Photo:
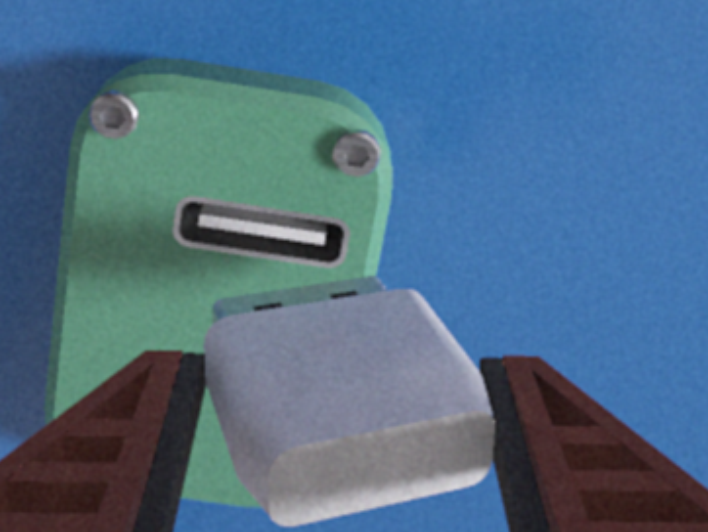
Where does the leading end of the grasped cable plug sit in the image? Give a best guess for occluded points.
[297, 304]
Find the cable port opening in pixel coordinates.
[261, 232]
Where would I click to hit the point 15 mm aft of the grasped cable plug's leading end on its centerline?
[338, 380]
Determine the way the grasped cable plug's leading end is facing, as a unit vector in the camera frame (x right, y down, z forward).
[-0.32, -0.30, 0.90]
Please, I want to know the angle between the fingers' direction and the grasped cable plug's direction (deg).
19°
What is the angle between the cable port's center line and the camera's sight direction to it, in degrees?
25°
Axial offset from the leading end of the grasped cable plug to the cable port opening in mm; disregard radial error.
12 mm
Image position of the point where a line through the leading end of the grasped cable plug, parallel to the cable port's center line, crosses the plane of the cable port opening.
[301, 257]
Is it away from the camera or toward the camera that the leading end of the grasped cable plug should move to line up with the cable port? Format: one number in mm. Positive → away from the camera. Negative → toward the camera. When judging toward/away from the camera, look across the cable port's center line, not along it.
-3
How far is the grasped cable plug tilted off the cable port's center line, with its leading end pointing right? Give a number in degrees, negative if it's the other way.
-19
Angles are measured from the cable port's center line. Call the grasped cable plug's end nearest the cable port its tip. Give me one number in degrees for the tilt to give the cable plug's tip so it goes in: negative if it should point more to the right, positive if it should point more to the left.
-19°
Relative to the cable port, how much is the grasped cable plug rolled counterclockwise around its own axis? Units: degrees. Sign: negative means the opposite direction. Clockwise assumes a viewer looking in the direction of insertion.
8
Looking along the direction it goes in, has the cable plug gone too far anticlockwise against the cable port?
Yes
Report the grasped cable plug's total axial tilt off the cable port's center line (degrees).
19°
